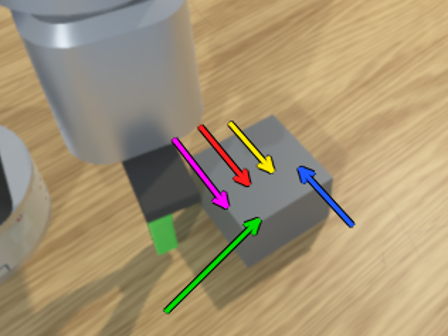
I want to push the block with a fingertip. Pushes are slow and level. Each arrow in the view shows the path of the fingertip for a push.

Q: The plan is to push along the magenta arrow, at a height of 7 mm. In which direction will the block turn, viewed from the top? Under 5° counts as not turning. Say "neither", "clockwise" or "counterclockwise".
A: counterclockwise
